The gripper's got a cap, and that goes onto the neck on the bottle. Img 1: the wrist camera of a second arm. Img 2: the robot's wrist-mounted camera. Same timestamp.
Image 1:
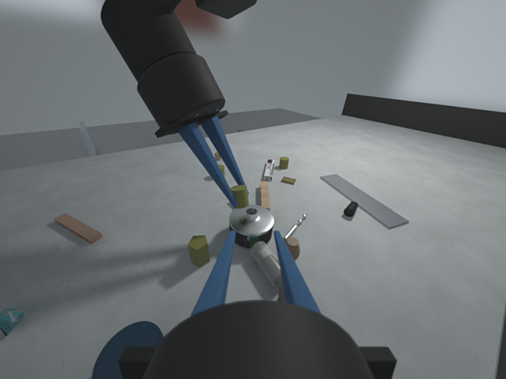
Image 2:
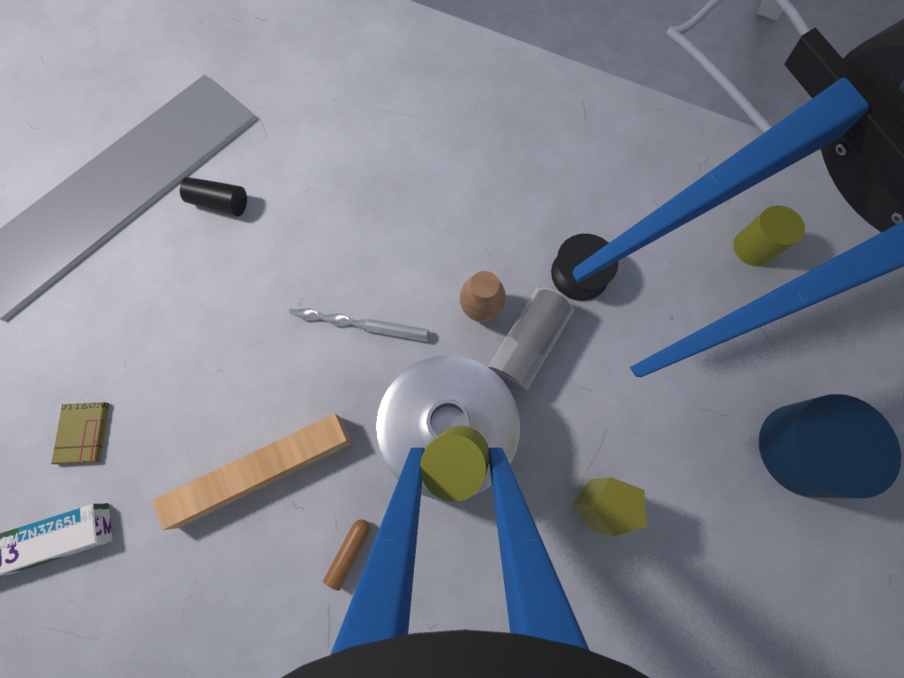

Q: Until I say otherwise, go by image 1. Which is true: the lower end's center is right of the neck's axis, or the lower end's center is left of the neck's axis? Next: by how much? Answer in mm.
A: Left, 15.3 mm

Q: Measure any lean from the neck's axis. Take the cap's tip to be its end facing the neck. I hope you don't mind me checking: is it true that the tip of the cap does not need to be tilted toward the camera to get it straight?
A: Yes

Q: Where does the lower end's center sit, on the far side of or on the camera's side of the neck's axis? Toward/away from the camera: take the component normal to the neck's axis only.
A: Far side

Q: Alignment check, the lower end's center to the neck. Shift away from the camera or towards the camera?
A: Towards

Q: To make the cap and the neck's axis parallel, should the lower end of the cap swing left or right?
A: Left

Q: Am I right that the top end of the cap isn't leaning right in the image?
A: Yes
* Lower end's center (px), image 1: [240, 205]
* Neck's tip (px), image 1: [251, 211]
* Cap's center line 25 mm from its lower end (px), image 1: [238, 188]
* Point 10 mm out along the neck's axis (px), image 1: [252, 205]
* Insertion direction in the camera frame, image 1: [-0.04, 0.84, 0.54]
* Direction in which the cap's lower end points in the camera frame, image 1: [0.12, 0.94, 0.33]
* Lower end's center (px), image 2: [461, 454]
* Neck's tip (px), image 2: [448, 420]
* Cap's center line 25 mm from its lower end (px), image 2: [452, 467]
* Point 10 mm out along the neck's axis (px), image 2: [447, 417]
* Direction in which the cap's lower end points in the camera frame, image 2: [0.13, 0.05, 0.99]
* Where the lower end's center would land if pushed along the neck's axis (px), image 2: [460, 456]
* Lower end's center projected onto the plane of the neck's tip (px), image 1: [240, 210]
